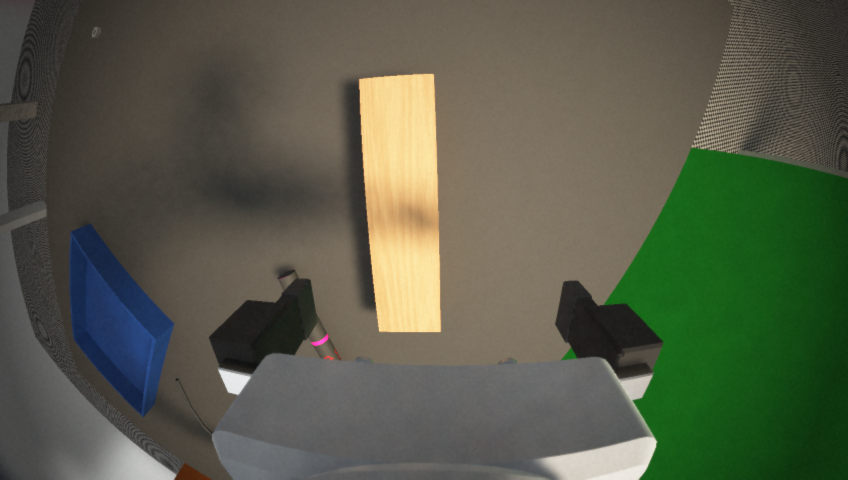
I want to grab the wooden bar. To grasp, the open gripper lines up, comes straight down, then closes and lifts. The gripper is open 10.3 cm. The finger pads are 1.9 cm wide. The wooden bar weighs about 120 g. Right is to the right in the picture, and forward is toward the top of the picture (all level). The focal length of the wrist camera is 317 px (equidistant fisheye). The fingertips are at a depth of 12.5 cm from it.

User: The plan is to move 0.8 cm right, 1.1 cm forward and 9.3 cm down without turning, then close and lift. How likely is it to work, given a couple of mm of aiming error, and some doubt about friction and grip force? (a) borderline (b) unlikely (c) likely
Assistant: a

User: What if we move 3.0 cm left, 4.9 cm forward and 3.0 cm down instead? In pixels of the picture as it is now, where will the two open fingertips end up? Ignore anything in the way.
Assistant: (271, 179) and (485, 174)

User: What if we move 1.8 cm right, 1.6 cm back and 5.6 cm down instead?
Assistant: (379, 281) and (550, 281)

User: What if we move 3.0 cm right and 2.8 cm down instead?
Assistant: (392, 277) and (592, 275)

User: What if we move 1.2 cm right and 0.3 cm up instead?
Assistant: (339, 307) and (586, 306)
